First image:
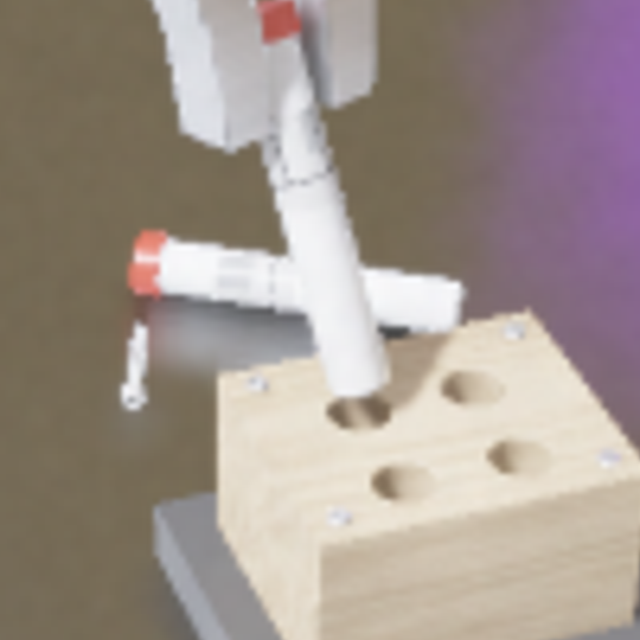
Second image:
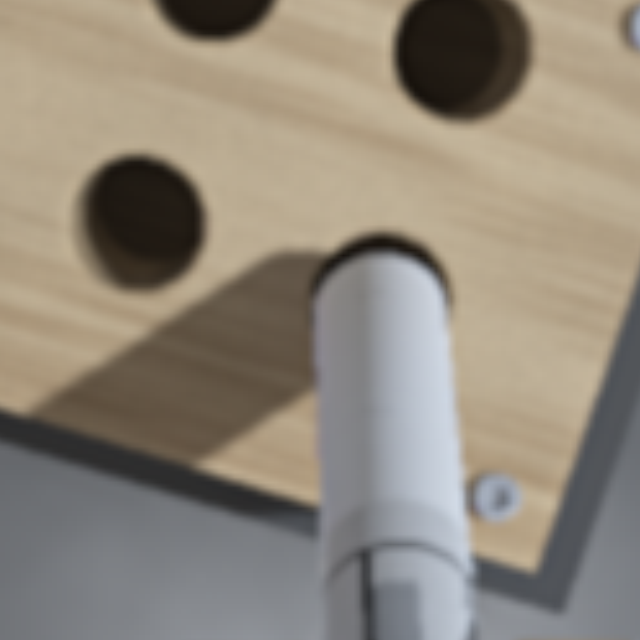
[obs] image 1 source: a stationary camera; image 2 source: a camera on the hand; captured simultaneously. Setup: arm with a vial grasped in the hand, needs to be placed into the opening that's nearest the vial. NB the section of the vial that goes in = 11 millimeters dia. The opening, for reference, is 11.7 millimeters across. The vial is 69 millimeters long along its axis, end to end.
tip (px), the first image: (362,387)
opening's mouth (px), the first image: (359,411)
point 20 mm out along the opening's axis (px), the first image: (363,318)
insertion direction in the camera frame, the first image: [0.03, 0.74, 0.68]
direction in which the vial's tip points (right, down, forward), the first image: [0.30, 0.90, 0.33]
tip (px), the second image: (379,305)
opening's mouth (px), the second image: (380,301)
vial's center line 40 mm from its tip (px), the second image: (398,608)
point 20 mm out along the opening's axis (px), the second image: (387,328)
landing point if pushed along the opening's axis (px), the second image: (377,298)
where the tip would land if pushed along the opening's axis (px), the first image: (361,411)
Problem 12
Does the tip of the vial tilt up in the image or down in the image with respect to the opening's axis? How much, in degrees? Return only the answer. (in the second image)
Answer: up, 27°
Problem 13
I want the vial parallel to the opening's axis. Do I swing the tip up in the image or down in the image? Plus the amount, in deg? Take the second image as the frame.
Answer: down, 27°
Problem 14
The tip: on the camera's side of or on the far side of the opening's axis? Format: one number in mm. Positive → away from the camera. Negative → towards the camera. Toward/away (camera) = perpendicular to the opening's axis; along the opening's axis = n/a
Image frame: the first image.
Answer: 0.0
